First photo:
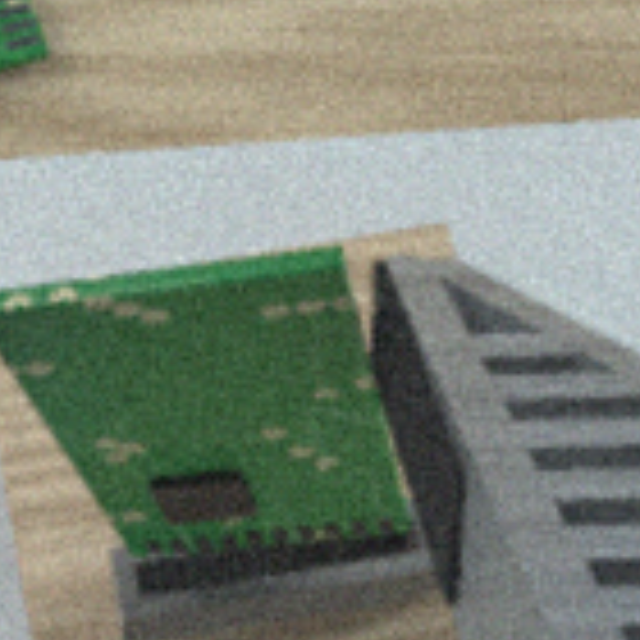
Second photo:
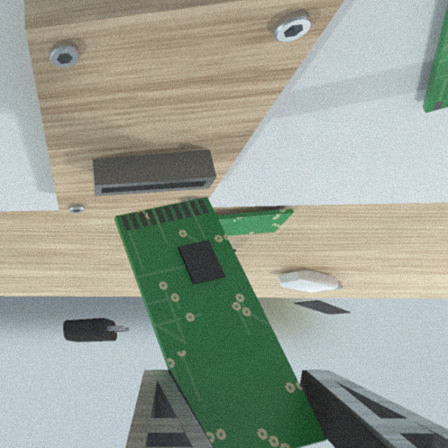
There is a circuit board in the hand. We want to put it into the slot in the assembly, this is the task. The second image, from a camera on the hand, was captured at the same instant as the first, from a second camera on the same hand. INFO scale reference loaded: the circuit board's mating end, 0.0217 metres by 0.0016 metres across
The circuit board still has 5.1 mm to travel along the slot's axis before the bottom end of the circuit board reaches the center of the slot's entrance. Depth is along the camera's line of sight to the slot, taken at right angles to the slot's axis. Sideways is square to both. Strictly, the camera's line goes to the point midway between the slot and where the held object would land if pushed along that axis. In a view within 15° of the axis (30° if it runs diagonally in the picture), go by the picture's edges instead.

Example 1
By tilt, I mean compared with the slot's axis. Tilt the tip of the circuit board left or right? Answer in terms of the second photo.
Right
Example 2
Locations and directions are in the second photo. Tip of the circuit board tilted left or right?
Left
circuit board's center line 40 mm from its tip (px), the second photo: (244, 404)
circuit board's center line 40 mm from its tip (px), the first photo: (177, 334)
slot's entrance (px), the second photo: (152, 187)
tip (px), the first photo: (269, 536)
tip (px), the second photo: (160, 207)
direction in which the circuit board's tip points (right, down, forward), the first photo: [0.27, 0.41, 0.87]
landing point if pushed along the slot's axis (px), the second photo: (157, 186)
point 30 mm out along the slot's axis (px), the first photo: (310, 400)
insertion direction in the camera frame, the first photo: [0.06, 0.46, 0.88]
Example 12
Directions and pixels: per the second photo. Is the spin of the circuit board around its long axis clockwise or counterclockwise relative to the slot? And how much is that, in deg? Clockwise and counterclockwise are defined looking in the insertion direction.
clockwise, 8.4 deg
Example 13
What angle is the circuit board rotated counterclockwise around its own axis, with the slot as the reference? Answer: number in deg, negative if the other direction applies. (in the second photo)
-8.4
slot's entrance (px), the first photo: (277, 557)
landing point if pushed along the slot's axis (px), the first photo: (264, 558)
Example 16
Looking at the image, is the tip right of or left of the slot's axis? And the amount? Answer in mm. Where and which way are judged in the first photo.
left, 1 mm
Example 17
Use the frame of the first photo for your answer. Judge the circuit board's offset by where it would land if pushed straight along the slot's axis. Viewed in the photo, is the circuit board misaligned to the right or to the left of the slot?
Left
